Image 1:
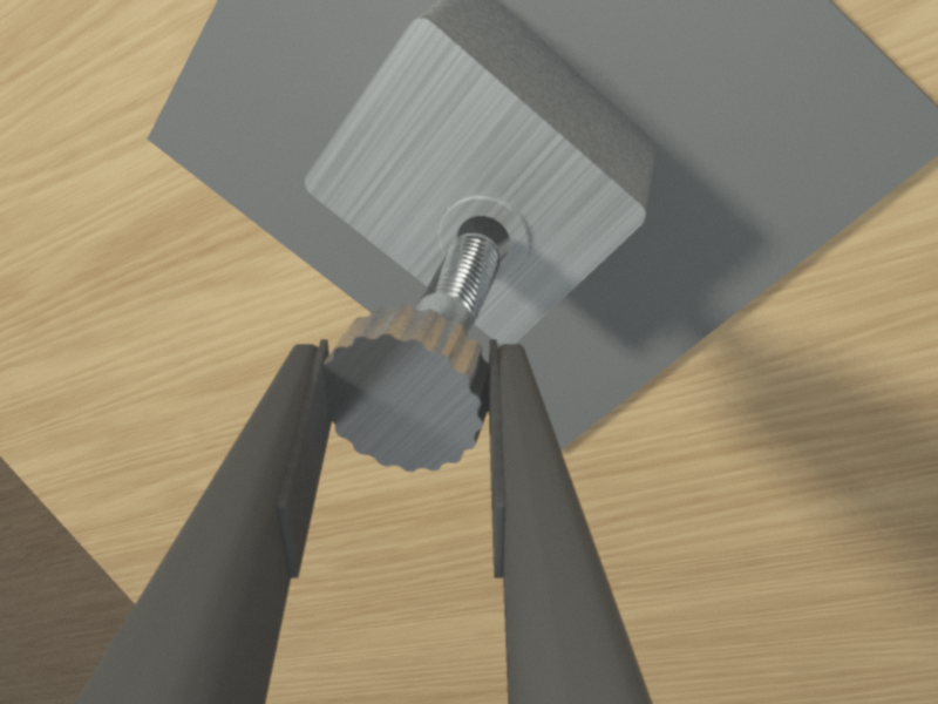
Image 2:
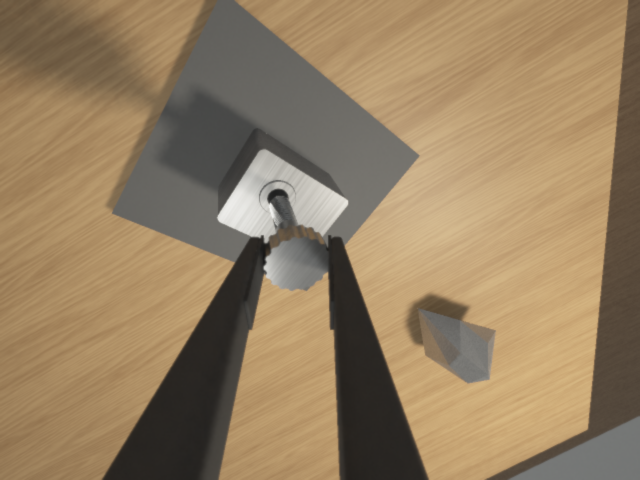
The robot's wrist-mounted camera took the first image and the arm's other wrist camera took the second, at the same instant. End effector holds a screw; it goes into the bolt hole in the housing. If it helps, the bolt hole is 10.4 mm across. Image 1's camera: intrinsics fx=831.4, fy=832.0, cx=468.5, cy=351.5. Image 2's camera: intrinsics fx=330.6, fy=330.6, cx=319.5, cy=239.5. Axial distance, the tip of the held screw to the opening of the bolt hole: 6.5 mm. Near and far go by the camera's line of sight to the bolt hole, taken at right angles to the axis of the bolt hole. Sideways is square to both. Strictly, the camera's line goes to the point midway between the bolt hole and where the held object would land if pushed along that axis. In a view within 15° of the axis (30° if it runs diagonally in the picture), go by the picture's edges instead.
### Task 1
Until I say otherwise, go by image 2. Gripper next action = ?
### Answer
It's lined up and straight, so push it straight in.
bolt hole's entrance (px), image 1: x=483, y=241
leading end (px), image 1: x=475, y=256
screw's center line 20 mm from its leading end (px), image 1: x=447, y=311
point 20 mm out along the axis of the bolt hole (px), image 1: x=457, y=292
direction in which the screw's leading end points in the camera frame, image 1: [0.24, -0.55, 0.80]
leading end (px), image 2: x=279, y=204
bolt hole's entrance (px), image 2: x=278, y=198
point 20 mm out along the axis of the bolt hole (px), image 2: x=284, y=219
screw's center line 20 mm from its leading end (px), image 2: x=286, y=227
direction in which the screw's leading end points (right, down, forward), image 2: [-0.24, -0.55, 0.80]
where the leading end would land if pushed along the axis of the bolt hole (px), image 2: x=277, y=198
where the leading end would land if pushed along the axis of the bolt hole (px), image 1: x=483, y=240
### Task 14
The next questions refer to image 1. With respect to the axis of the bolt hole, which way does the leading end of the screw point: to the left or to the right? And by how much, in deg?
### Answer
0°
